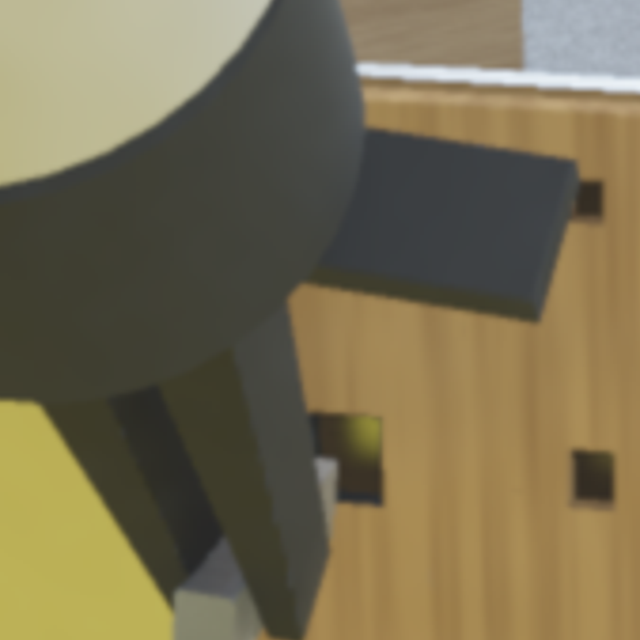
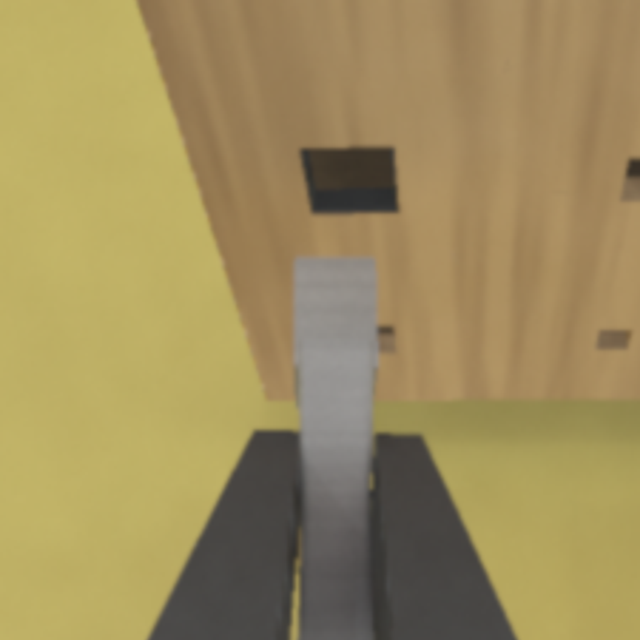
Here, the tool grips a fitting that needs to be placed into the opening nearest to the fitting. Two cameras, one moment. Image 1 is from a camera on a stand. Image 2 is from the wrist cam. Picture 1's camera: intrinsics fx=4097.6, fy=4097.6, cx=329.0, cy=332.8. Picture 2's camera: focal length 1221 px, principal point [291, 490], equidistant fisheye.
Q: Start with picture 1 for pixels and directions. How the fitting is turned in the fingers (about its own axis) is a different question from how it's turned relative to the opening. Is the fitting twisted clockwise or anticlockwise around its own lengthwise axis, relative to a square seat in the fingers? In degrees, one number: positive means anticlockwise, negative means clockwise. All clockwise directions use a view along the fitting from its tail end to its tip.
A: 0
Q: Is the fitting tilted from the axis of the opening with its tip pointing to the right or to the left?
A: Left
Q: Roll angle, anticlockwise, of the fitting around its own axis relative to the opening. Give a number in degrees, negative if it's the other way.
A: -6
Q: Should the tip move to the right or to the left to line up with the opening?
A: Right
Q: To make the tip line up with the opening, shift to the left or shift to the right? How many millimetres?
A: 2 mm right
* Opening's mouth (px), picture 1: [346, 459]
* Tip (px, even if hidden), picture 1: [305, 492]
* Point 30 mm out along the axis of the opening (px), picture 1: [287, 529]
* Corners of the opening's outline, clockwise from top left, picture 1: [311, 413], [378, 419], [381, 504], [315, 498]
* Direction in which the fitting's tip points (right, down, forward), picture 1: [0.28, -0.38, 0.88]
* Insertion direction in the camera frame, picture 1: [0.31, -0.33, 0.89]
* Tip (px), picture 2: [334, 280]
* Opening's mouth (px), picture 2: [351, 181]
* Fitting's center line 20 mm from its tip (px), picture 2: [335, 427]
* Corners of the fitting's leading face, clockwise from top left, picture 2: [296, 256], [373, 257], [369, 303], [298, 302]
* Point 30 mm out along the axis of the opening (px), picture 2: [346, 384]
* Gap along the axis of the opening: 15 mm
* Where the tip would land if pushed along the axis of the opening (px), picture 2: [337, 181]
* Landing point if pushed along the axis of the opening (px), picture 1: [336, 457]
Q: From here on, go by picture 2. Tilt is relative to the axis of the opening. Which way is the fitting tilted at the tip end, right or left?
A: Left
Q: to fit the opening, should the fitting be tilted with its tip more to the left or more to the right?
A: right
